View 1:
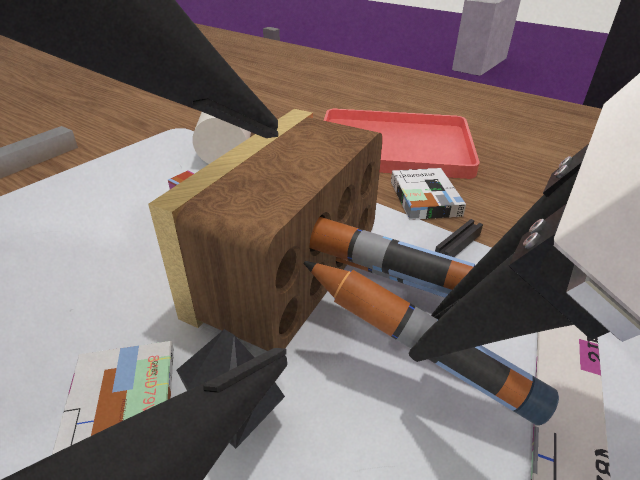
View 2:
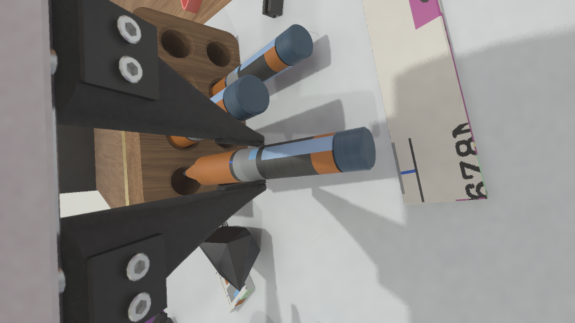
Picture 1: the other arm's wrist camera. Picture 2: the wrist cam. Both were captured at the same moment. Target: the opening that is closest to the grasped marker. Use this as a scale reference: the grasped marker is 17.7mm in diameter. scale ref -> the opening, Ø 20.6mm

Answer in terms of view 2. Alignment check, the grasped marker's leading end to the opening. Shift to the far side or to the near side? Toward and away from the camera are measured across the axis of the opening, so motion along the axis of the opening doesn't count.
Far side
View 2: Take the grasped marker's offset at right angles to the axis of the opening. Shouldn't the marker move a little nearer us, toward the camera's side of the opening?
No
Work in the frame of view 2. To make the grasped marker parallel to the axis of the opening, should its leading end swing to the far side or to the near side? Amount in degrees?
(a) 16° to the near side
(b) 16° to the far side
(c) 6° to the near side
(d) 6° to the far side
b
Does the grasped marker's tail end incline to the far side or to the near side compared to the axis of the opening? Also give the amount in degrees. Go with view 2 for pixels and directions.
16° to the far side
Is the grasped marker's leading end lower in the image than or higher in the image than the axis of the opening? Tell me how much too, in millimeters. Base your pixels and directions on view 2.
5.0 mm higher
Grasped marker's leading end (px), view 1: (304, 262)
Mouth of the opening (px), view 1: (289, 269)
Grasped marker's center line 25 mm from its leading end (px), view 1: (349, 289)
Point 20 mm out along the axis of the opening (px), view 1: (326, 283)
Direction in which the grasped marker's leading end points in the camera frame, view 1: [-0.85, -0.50, 0.19]
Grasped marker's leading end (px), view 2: (184, 173)
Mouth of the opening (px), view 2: (187, 180)
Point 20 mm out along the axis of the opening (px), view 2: (198, 178)
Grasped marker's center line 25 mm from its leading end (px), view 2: (208, 170)
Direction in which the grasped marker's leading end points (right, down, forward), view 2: [-0.82, 0.11, 0.57]
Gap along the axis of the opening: 6.0 mm
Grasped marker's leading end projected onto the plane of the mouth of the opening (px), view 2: (181, 174)
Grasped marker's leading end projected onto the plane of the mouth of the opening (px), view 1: (293, 258)
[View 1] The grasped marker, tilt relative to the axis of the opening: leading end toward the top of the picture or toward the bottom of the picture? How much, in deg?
11° up
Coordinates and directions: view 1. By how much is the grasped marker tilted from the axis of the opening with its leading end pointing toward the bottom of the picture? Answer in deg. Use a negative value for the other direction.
-11
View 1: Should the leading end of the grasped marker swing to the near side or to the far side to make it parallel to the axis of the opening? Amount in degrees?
11° to the far side
